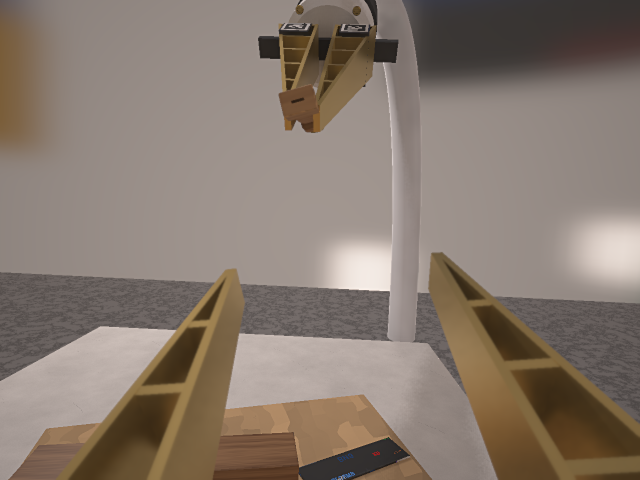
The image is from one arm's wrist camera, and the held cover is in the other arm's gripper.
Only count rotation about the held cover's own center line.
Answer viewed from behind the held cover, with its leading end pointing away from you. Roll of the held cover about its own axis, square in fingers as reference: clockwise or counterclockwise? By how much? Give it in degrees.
17 degrees clockwise
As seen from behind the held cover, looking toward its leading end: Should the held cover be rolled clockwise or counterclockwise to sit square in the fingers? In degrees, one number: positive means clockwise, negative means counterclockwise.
-17
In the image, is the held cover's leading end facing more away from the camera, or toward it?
Toward
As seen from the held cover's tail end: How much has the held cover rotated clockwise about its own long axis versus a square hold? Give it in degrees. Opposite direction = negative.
17
